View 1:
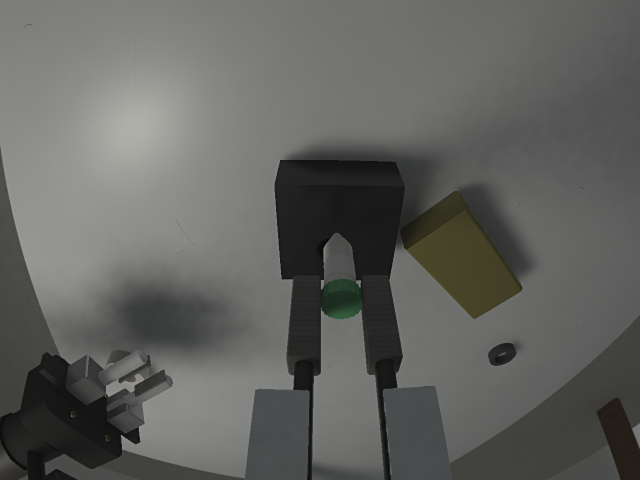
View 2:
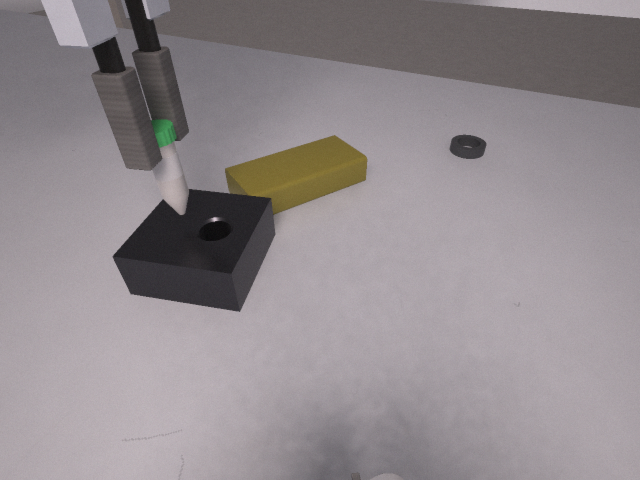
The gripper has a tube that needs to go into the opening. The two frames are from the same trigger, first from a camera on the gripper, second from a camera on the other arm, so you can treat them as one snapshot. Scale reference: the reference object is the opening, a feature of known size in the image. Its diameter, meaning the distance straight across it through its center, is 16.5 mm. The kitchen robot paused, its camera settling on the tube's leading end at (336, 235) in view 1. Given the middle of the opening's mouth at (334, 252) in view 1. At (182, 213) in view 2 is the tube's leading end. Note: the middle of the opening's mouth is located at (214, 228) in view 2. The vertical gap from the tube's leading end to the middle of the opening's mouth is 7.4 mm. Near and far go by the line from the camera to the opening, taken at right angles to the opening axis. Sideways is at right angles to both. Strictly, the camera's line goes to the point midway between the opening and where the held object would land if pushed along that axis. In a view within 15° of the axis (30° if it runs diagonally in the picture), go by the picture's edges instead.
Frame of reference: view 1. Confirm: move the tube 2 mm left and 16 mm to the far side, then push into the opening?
Yes. It's already straight, so go ahead.
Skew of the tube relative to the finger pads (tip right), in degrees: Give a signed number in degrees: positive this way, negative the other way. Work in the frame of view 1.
-1
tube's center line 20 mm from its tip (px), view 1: (338, 262)
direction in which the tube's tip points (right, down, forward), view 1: [-0.01, -0.58, 0.81]
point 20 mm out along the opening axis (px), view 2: (206, 196)
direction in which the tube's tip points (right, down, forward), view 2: [0.05, 0.77, 0.64]
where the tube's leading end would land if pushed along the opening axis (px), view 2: (185, 224)
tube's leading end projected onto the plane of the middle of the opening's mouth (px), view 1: (336, 226)
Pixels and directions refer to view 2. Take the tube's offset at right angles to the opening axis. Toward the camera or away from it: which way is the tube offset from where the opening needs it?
Away
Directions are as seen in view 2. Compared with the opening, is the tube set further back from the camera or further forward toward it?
Further back
